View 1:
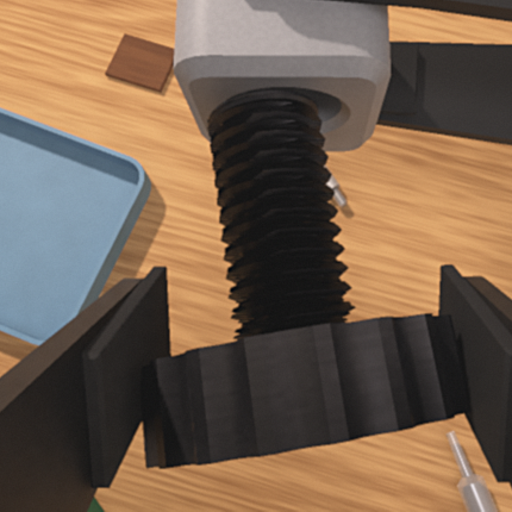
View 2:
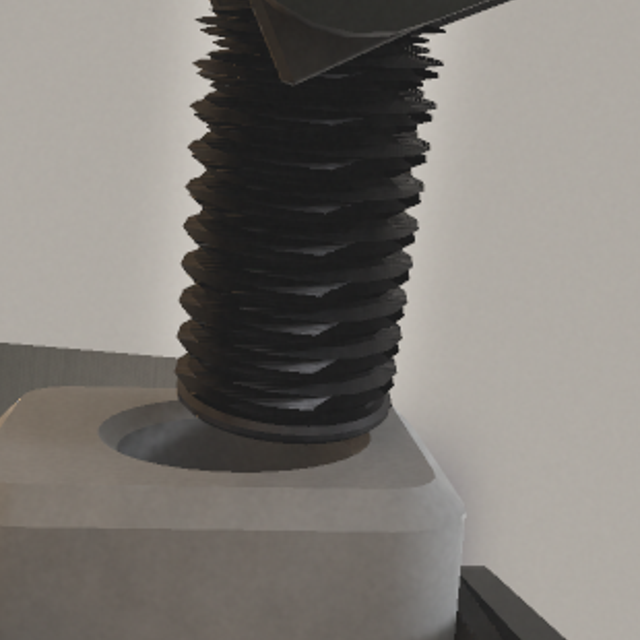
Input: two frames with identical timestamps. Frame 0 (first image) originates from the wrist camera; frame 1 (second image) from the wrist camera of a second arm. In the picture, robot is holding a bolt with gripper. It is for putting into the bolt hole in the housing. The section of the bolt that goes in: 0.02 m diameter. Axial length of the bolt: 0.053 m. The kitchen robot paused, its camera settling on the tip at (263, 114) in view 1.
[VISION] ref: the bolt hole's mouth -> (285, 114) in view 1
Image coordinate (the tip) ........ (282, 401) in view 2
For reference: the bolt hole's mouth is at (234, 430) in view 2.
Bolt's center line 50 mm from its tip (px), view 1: (308, 414)
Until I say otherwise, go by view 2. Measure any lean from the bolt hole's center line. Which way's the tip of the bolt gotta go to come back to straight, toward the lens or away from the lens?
Toward
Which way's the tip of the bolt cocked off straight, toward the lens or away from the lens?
Away
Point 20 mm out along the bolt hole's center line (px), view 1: (284, 222)
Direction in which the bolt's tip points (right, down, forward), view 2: [-0.08, 0.90, 0.43]
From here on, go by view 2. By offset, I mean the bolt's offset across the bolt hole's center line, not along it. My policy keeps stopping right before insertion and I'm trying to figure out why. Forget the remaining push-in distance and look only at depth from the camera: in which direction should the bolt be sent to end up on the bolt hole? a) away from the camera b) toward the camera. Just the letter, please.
b
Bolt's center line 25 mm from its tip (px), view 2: (312, 114)
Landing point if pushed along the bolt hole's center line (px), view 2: (281, 420)
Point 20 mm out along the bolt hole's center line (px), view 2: (240, 195)
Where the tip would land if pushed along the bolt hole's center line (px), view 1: (263, 105)
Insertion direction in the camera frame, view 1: [-0.01, -0.97, 0.24]
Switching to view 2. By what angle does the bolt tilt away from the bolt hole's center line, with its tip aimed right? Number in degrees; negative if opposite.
-3
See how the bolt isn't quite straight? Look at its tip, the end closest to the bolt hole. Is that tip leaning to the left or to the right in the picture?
Left
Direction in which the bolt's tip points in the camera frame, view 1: [-0.16, -0.95, 0.28]
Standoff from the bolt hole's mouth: 2 mm
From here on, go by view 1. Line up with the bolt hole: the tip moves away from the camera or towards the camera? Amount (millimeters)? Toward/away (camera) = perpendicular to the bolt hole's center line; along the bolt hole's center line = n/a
Away, 4 mm
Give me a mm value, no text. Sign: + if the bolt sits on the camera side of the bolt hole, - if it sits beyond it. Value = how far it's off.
4
